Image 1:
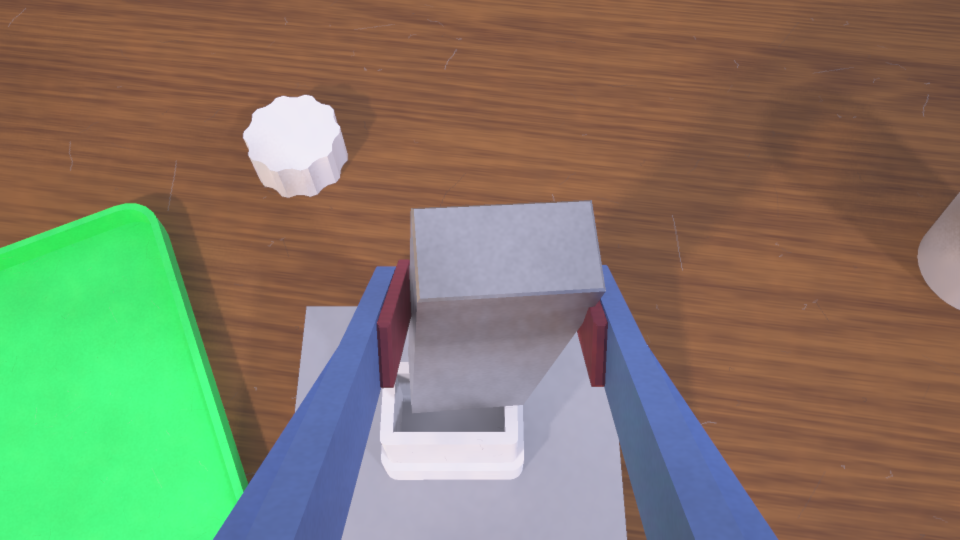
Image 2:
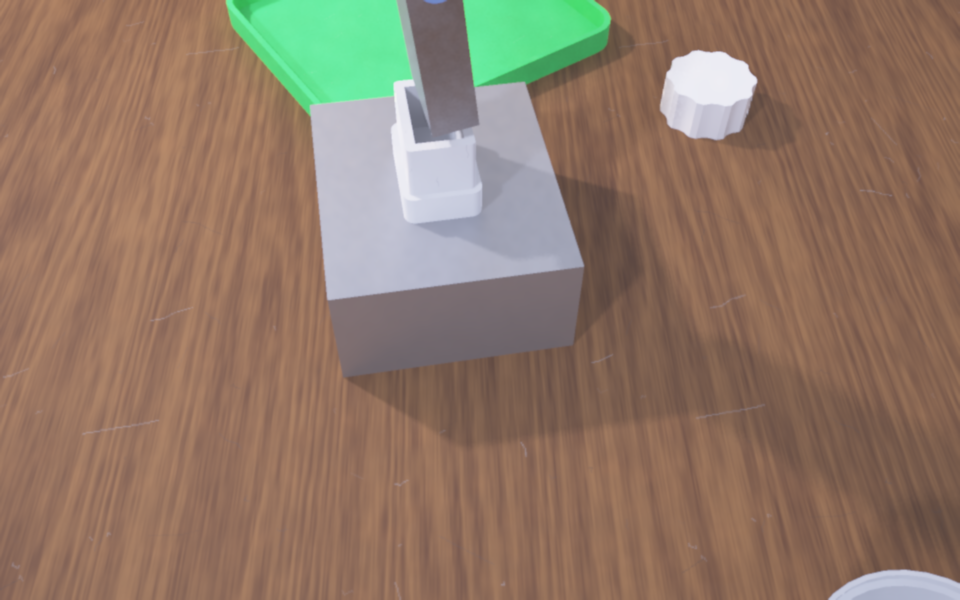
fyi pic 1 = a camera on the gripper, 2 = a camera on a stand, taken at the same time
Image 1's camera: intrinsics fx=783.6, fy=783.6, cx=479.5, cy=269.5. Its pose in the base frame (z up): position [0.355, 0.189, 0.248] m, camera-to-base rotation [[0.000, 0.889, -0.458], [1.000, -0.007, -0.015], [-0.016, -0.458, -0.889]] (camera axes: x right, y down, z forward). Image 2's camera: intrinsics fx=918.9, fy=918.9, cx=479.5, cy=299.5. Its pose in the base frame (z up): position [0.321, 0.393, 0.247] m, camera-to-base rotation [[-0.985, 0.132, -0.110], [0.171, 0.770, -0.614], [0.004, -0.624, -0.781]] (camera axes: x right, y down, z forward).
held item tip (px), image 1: [465, 379]
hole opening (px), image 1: [449, 402]
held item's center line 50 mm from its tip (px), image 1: [486, 314]
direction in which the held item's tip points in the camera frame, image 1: [-0.09, 0.35, 0.93]
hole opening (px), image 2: [433, 111]
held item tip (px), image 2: [445, 100]
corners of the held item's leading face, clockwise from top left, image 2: [411, 76], [456, 64], [479, 125], [432, 138]
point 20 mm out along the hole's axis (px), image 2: [430, 56]
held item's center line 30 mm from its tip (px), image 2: [431, 20]
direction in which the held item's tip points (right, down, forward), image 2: [0.09, 0.52, 0.85]
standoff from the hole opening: 7 mm
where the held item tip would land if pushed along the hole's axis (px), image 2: [445, 119]
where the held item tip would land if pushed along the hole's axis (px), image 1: [466, 389]

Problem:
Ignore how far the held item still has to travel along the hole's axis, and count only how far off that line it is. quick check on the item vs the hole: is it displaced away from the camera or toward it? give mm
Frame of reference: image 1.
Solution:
away from the camera, 3 mm

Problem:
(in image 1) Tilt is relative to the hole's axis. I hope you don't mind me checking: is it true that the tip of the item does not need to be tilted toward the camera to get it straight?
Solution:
No

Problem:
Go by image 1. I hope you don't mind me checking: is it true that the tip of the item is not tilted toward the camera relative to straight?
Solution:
Yes

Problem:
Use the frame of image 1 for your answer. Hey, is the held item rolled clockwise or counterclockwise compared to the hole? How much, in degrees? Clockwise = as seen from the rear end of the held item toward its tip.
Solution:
counterclockwise, 6°

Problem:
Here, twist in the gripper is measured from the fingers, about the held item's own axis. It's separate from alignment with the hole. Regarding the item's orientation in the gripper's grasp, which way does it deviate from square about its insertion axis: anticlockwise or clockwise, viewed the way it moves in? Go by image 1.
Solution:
Anticlockwise

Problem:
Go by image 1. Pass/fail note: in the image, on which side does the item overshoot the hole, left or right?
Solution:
Right

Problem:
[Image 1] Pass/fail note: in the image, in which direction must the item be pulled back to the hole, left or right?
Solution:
Left

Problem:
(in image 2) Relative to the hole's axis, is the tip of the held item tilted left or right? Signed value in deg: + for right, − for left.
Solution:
6
